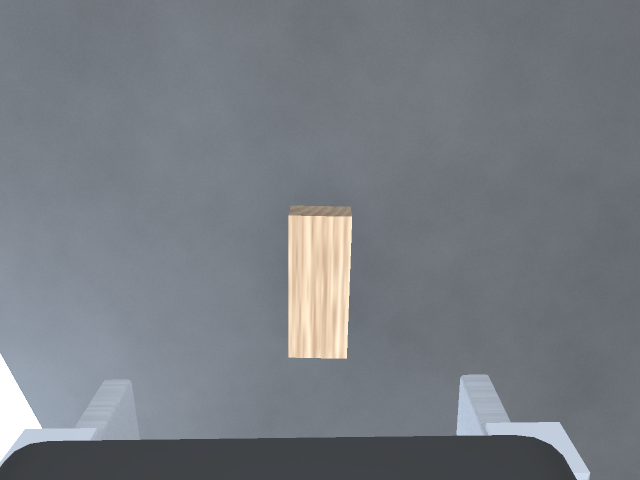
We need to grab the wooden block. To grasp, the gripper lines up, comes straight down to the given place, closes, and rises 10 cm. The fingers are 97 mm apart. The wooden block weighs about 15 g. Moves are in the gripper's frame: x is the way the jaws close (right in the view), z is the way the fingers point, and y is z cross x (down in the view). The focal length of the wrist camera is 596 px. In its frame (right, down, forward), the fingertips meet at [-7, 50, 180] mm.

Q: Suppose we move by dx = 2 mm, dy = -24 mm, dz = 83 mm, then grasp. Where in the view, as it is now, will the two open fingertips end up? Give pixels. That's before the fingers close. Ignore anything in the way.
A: [193, 241] and [423, 237]

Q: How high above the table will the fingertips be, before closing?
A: 8 mm

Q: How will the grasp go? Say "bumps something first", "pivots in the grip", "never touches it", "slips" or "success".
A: success

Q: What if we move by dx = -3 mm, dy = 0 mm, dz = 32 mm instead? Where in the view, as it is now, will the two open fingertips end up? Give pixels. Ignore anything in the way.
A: [154, 354] and [429, 350]

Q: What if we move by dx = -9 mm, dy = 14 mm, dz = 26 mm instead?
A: [137, 399] and [412, 395]
